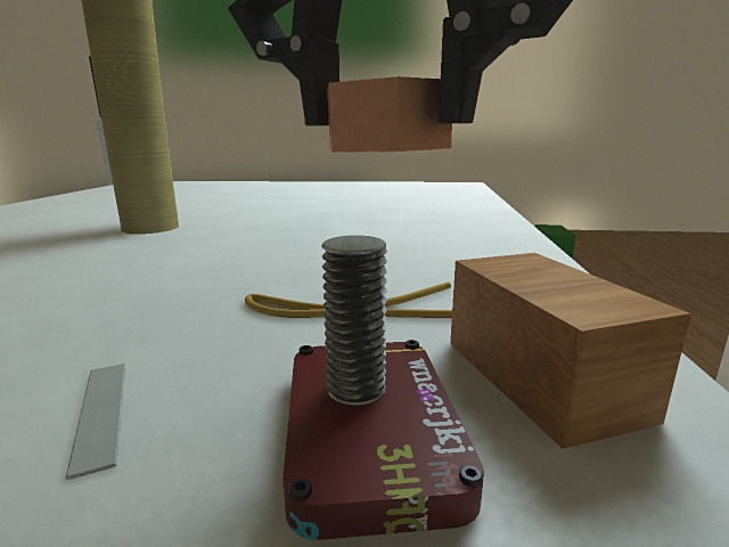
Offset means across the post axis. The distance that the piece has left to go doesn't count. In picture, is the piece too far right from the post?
Yes
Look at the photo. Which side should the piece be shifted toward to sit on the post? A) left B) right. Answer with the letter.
A
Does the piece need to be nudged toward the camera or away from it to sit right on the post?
Toward it
